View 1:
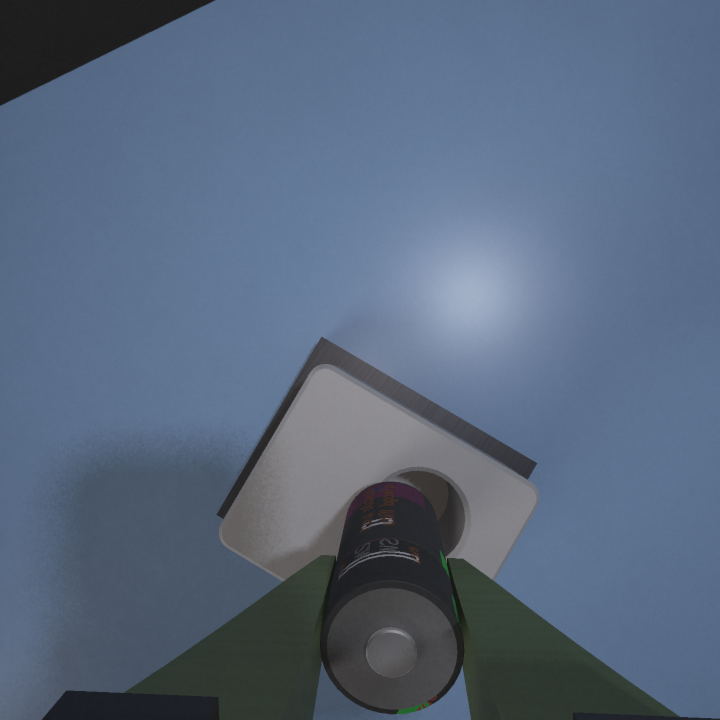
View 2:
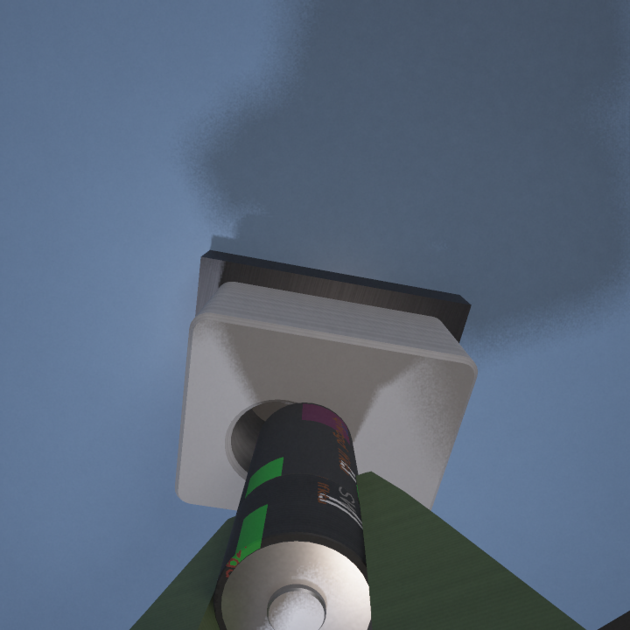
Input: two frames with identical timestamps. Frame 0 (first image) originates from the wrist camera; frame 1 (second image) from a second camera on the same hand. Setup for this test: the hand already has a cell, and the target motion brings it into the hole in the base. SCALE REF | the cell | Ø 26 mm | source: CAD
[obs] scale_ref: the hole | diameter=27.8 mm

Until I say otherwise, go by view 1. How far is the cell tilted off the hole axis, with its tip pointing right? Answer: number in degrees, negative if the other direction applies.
5
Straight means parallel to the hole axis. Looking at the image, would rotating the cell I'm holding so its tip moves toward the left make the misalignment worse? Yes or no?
No
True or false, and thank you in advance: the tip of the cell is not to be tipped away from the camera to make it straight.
False
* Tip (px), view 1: [391, 525]
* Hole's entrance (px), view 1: [418, 519]
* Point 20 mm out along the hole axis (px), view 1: [426, 544]
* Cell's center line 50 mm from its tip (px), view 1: [391, 649]
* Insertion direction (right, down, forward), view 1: [0.01, 0.03, 1.00]
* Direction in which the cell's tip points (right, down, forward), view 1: [0.06, -0.11, 0.99]
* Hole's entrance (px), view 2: [279, 447]
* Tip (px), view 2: [304, 447]
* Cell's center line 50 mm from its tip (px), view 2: [296, 607]
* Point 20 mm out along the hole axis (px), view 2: [271, 499]
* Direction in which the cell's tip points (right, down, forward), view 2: [0.00, -0.19, 0.98]
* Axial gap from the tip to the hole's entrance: 0.0041 m
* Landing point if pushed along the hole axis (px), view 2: [305, 437]
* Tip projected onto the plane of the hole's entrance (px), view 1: [390, 520]
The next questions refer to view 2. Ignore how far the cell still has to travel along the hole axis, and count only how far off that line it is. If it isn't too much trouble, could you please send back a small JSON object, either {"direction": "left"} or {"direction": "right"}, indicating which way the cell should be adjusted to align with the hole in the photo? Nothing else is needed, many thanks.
{"direction": "left"}
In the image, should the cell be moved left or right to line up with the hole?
Left
